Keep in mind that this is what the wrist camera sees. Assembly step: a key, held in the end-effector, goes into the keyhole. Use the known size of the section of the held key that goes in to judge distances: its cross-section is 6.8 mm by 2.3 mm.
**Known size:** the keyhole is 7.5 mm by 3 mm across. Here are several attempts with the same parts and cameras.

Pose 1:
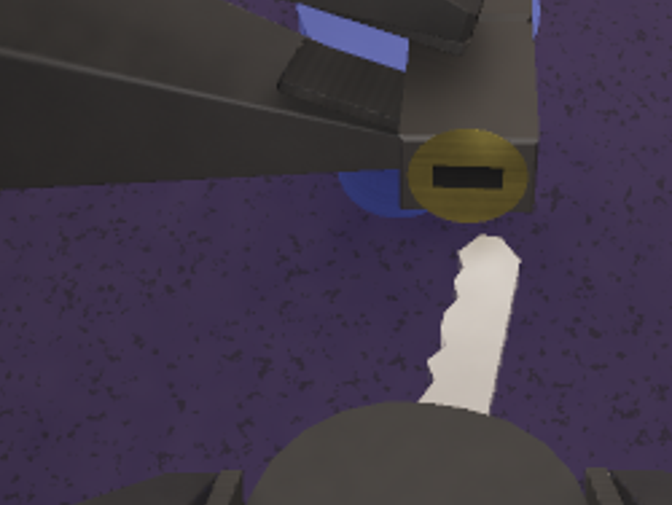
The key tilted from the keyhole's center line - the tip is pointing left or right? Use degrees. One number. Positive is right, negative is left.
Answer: 9.1
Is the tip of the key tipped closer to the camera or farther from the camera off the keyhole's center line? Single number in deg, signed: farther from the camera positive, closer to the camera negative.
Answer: 0.3
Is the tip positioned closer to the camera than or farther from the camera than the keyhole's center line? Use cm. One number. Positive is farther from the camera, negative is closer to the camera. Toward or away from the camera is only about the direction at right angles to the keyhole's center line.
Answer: 0.22
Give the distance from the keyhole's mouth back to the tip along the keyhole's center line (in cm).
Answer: 0.82 cm

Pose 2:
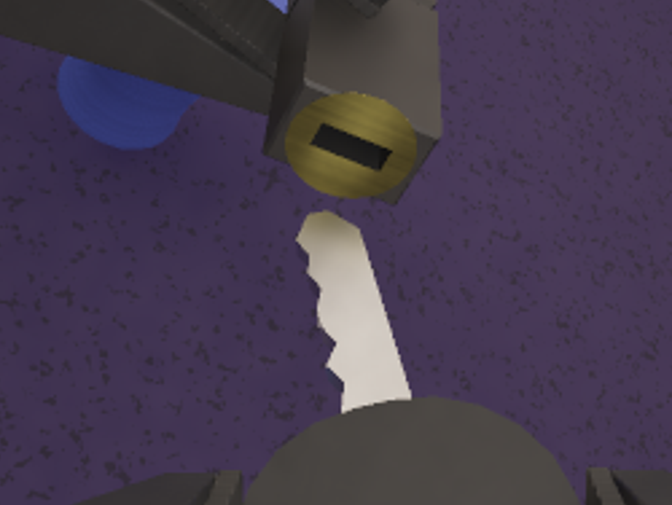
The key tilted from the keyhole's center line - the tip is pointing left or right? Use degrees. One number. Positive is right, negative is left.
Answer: -15.7
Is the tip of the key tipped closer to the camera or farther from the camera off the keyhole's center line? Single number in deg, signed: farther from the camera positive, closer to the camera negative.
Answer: -6.1
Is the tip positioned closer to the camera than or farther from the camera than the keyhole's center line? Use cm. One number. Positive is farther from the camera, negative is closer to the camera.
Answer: 0.71
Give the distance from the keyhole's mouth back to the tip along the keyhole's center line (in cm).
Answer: 0.30 cm

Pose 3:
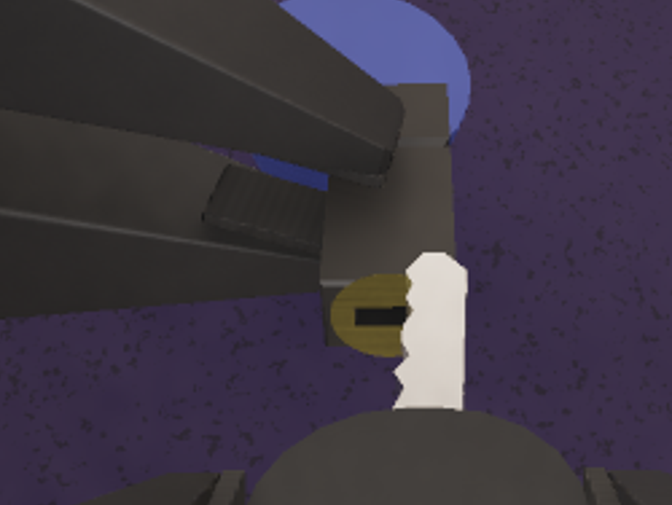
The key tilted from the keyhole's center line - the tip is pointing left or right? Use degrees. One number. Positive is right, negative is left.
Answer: 3.4
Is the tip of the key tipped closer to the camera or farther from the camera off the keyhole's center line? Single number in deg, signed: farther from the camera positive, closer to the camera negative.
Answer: 5.5
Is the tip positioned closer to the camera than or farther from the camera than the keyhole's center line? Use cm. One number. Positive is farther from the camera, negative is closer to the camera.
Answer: -0.84
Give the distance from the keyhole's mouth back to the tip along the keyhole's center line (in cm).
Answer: 0.03 cm

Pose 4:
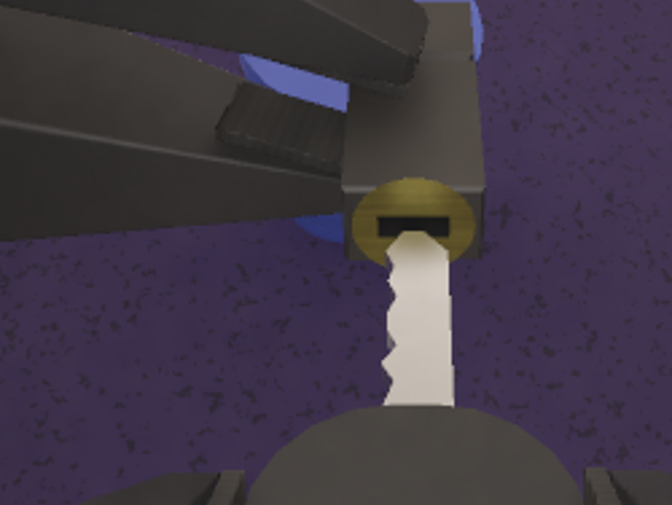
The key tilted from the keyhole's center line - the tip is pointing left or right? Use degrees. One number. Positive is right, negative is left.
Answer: 0.0
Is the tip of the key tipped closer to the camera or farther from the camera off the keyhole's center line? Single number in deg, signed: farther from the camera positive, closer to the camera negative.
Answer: 0.0
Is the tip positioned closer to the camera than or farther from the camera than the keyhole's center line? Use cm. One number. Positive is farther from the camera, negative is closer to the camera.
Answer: 0.00
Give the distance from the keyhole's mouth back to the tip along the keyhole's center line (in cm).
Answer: 0.20 cm

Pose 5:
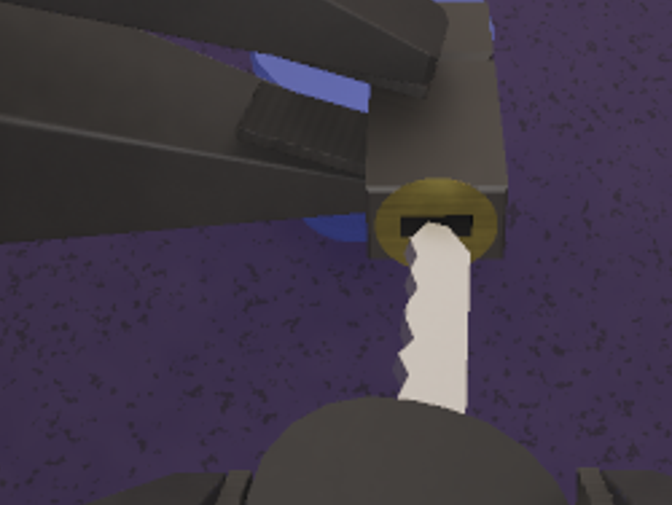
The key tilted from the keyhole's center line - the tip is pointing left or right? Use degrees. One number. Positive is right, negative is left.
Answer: 3.7
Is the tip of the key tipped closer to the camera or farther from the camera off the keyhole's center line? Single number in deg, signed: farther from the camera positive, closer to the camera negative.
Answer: -2.0
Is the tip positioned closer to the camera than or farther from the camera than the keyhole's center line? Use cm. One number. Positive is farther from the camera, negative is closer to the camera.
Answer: -0.16
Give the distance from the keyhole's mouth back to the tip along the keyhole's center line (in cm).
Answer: 0.27 cm

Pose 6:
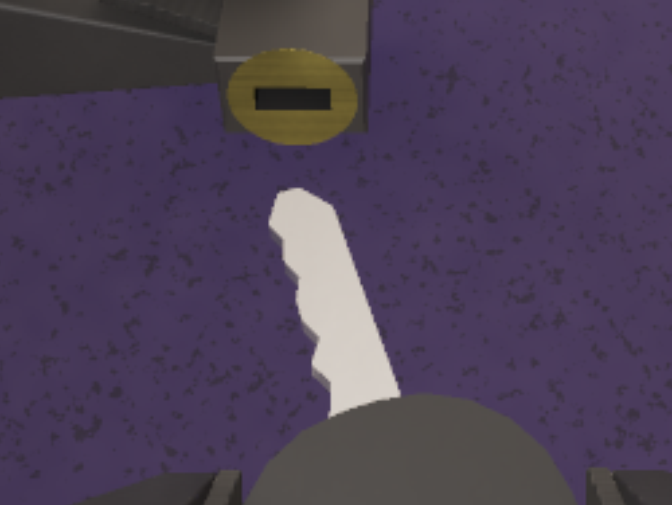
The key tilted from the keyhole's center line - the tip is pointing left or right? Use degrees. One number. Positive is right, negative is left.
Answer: -20.2
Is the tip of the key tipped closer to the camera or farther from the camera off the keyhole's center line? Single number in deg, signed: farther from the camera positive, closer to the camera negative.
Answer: -7.1
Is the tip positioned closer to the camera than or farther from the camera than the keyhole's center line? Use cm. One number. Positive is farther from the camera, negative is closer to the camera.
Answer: 0.33
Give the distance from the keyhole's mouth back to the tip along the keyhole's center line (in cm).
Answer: 1.01 cm
